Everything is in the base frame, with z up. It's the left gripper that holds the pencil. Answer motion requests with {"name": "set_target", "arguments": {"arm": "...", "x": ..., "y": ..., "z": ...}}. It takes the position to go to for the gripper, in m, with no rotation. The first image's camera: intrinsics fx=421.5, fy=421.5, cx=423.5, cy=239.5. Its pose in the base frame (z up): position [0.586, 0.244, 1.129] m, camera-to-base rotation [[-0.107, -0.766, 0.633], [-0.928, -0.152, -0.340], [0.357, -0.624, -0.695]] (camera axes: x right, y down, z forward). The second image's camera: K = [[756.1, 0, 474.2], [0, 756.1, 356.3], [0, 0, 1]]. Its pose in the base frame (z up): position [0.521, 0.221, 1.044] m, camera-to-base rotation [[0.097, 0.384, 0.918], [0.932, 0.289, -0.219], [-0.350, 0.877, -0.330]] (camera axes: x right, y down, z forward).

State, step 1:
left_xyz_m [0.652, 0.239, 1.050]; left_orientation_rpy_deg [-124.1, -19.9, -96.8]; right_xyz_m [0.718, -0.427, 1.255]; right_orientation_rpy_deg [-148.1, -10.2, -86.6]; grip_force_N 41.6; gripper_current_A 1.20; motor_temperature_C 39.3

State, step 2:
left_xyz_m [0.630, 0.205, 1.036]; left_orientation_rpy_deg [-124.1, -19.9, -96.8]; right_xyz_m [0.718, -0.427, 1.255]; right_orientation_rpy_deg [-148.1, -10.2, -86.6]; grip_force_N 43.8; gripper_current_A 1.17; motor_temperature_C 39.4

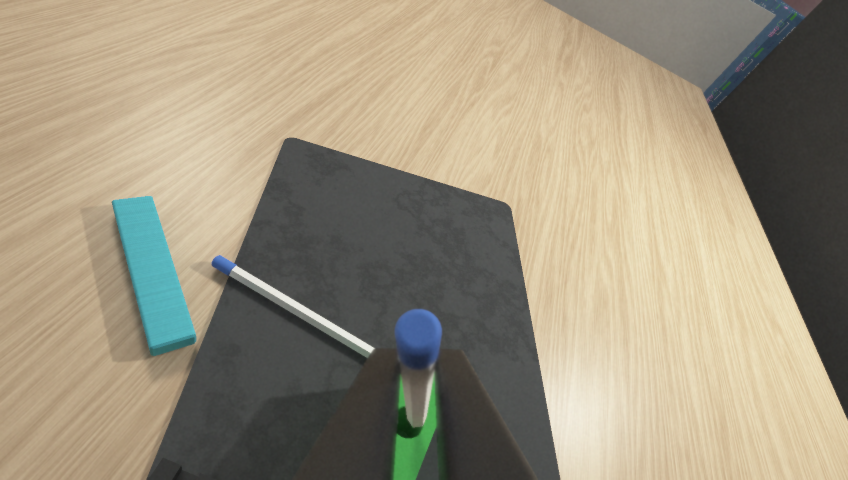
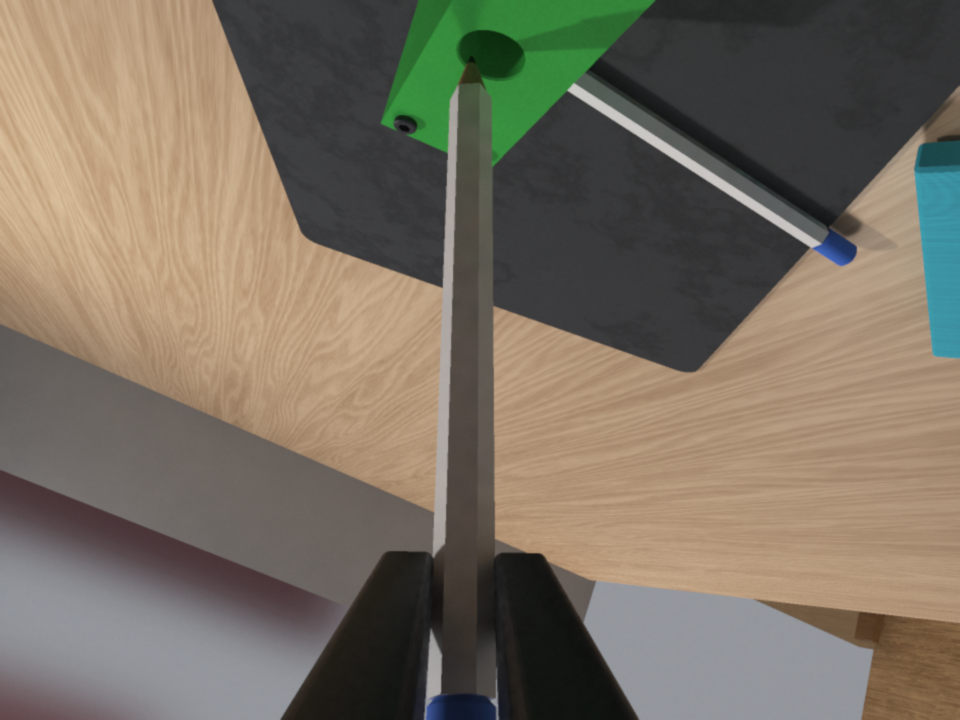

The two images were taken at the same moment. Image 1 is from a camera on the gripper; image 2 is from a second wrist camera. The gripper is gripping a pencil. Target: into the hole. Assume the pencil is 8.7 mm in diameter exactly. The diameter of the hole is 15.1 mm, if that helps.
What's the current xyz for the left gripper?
[0.630, 0.205, 1.036]

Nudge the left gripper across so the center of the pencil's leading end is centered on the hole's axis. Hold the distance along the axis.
{"name": "set_target", "arguments": {"arm": "left", "x": 0.630, "y": 0.209, "z": 1.035}}

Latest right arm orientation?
[-148.1, -10.2, -86.6]
